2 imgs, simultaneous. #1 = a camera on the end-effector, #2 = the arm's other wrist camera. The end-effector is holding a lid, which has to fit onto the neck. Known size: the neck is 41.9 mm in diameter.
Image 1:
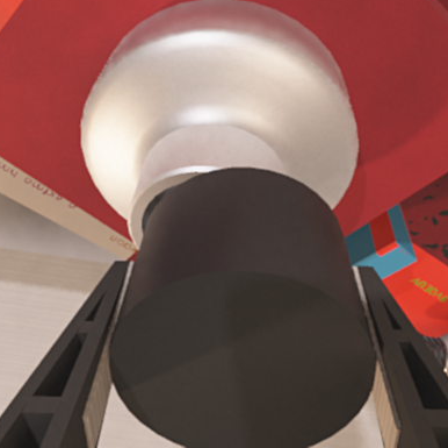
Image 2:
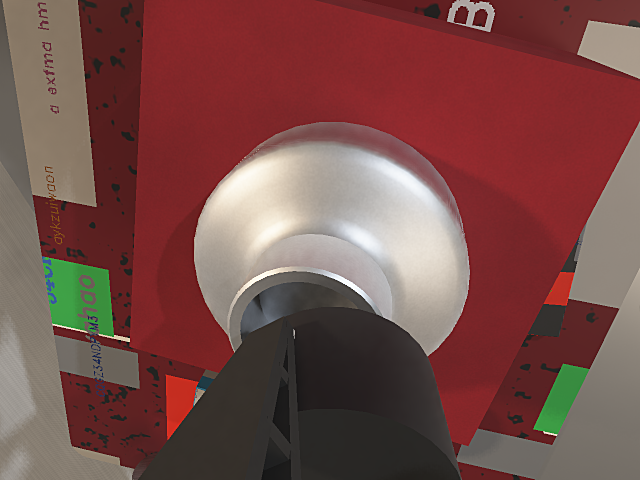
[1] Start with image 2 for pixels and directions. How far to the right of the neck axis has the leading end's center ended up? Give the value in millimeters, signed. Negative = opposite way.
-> +10.0

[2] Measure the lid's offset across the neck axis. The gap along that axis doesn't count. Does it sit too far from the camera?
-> Yes.

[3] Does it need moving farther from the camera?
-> No.
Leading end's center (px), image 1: [242, 253]
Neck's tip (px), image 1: [207, 232]
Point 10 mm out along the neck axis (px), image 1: [203, 263]
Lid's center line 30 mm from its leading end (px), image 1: [241, 367]
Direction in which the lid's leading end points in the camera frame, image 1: [0.04, -0.40, 0.91]
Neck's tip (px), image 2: [305, 340]
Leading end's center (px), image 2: [334, 391]
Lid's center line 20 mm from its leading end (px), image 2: [333, 459]
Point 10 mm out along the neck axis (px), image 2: [297, 366]
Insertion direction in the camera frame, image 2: [0.17, -0.44, 0.88]
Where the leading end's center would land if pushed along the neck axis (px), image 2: [340, 361]
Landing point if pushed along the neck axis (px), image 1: [244, 219]

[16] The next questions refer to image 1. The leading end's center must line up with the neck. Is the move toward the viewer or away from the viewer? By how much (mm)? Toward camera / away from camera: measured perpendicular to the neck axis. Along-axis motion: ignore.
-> Away, 5.6 mm

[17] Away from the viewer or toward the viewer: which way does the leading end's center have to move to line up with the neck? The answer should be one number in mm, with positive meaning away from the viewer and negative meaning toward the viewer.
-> +5.6

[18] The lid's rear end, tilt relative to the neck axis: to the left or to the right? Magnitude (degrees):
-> Right, 1°
